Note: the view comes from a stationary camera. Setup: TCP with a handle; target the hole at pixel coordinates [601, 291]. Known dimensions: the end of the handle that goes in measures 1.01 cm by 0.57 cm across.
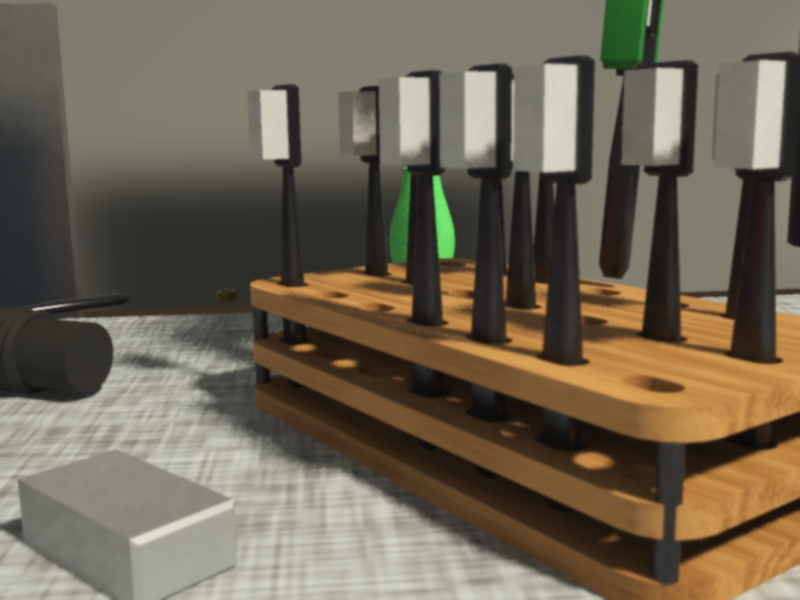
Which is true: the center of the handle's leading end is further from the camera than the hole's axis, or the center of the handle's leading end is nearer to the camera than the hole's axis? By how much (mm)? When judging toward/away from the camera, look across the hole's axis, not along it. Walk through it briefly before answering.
Lower end at (612, 277), hole at (601, 291)
Gap along the axis ≈ 3.0 mm
Pushed straight in, it lands at (612, 287)
Its miss has a component of 5.0 px further from the camera
Scale that way ≈ 0.57 px/mm
Offset = 5.0 / 0.57 = 8.8 mm
Answer: 8.8 mm further
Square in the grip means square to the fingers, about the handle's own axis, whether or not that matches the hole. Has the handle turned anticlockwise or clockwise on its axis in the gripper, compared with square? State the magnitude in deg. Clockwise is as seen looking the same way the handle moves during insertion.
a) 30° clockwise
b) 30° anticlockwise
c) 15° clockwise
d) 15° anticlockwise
c
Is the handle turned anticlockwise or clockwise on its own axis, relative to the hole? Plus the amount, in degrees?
13° anticlockwise
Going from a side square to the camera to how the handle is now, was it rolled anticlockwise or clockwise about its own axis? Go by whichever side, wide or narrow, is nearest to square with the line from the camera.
Clockwise
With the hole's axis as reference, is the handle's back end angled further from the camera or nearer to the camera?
Further
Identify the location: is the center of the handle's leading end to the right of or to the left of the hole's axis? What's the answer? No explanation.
Right
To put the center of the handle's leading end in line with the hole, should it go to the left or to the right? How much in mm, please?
3.4 mm left
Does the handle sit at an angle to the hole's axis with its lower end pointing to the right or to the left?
Left
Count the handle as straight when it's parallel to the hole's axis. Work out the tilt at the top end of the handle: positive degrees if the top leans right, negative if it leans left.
+4°
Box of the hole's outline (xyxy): [581, 288, 621, 295]
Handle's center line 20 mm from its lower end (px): (619, 214)
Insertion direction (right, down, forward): [0.02, 0.98, 0.19]
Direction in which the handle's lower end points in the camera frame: [-0.07, 0.99, 0.14]
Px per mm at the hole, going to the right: 3.3
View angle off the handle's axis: 84°
